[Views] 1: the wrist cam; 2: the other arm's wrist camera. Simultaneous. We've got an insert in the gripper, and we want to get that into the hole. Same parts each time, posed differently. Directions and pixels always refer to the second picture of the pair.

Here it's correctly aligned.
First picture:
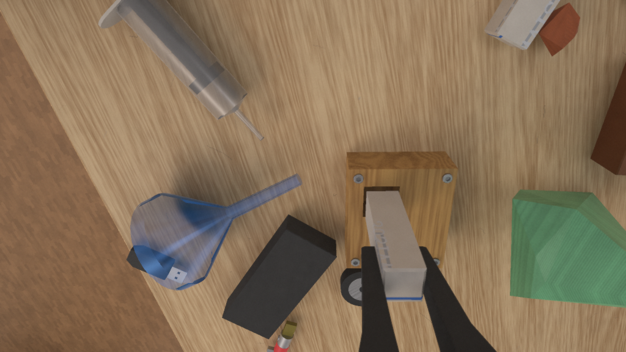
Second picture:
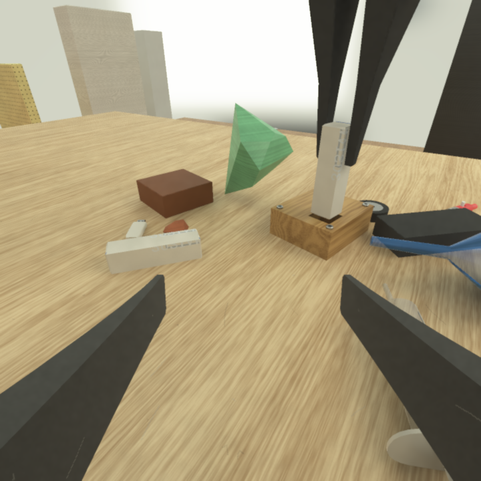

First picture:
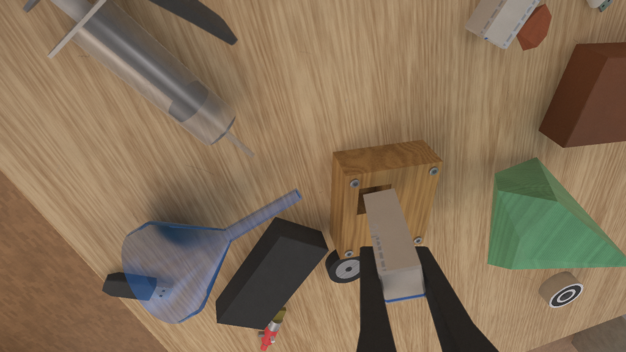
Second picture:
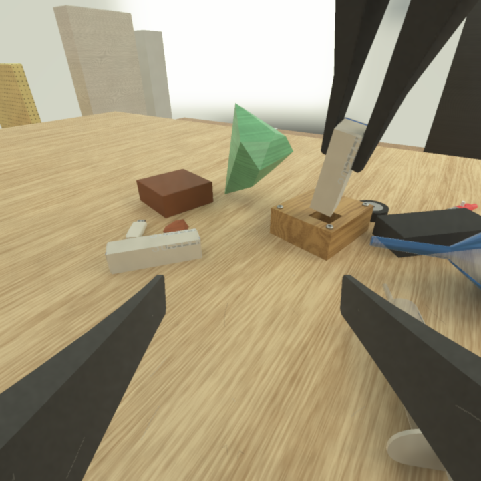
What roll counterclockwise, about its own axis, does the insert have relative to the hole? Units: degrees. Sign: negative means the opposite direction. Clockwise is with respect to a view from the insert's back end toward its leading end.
13

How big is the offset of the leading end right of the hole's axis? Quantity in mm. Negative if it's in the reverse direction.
-2.4

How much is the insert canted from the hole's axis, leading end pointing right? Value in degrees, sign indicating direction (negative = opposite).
-8

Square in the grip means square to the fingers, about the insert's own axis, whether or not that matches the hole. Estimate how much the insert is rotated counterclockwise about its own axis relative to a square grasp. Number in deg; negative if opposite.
13

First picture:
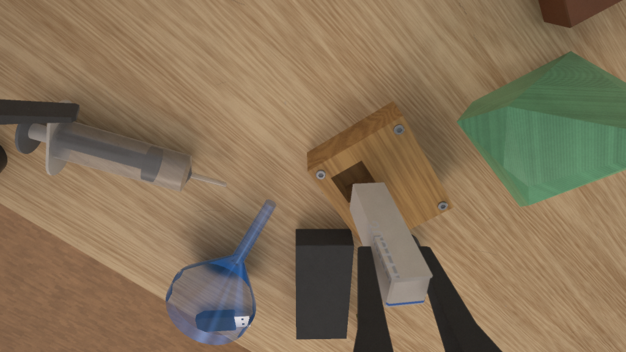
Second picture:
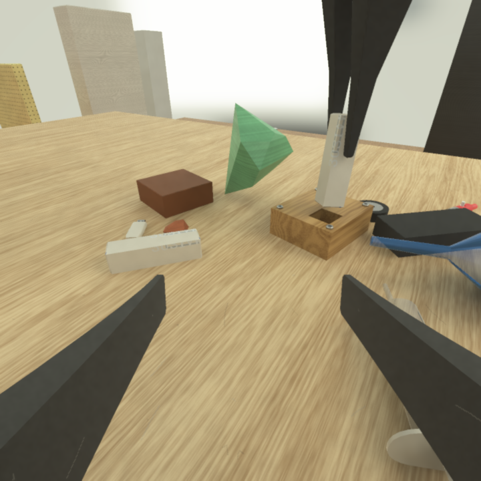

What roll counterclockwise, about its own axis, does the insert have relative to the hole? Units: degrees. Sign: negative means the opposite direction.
-35

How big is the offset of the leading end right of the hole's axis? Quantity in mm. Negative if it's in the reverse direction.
0.9

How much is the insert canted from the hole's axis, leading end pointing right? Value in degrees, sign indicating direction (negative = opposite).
-2

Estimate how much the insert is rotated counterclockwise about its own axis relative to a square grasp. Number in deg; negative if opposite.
-4

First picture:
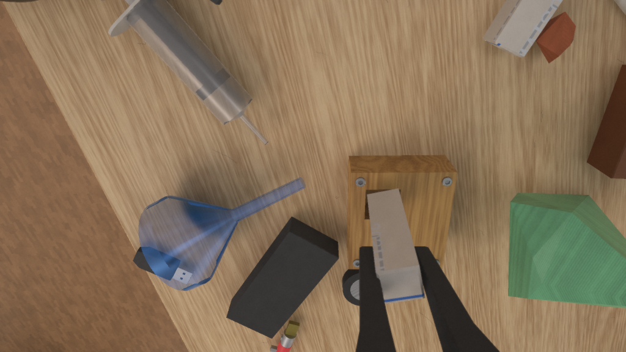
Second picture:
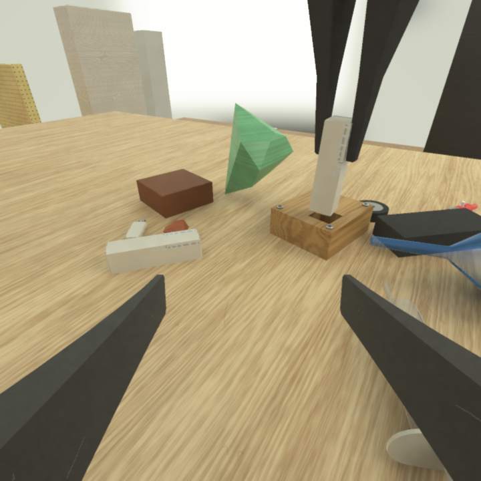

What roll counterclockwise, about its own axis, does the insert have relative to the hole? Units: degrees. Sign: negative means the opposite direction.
14

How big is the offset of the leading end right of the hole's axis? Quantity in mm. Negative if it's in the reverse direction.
-2.7

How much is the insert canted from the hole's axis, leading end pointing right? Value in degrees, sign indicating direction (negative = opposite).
-2

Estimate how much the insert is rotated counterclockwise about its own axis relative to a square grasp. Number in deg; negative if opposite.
14
